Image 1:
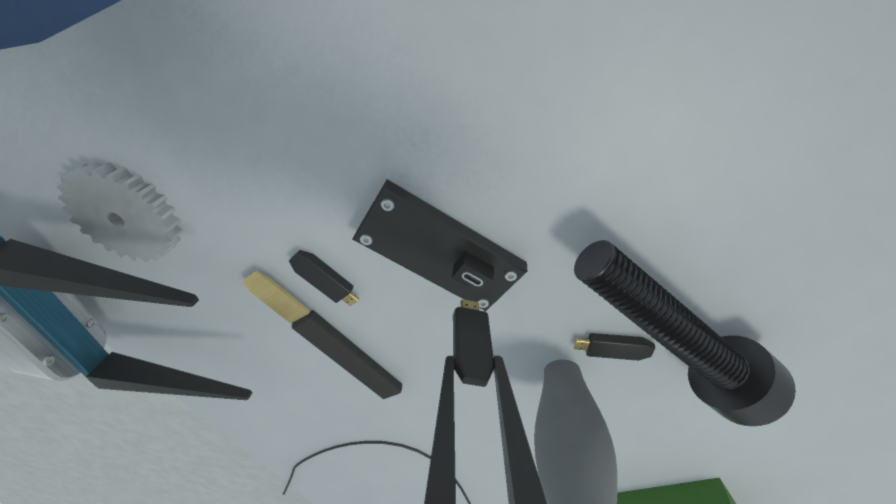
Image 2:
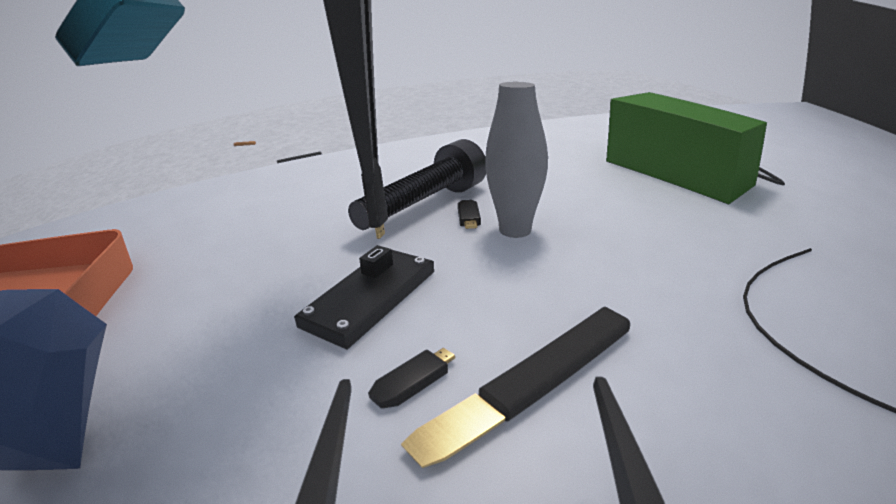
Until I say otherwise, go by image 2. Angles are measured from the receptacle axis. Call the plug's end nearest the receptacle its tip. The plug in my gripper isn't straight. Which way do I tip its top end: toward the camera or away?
Toward the camera.

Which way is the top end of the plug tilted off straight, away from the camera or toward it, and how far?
Away from the camera, 7 degrees

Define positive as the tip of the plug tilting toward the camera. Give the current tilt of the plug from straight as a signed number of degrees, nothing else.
7

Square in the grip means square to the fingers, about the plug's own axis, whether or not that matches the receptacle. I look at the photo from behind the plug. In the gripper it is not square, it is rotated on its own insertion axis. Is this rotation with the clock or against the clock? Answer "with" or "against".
with

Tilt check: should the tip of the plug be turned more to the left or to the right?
left

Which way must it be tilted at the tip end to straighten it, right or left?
left

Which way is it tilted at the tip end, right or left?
right

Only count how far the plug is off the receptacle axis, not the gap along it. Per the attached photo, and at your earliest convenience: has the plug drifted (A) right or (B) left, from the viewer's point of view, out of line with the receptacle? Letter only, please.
A

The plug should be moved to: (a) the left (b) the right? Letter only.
a

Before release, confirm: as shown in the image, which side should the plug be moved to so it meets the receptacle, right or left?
Left

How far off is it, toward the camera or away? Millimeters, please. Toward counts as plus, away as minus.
+1.0 mm

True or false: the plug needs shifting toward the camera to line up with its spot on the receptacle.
False

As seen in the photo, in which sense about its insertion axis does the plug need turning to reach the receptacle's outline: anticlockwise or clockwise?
clockwise
